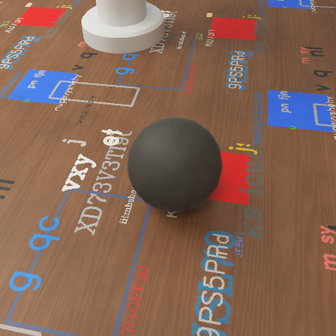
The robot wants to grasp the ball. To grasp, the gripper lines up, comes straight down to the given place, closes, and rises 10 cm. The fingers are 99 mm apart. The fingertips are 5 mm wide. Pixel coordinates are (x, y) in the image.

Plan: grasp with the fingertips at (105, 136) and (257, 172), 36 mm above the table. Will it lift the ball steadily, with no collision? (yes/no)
yes
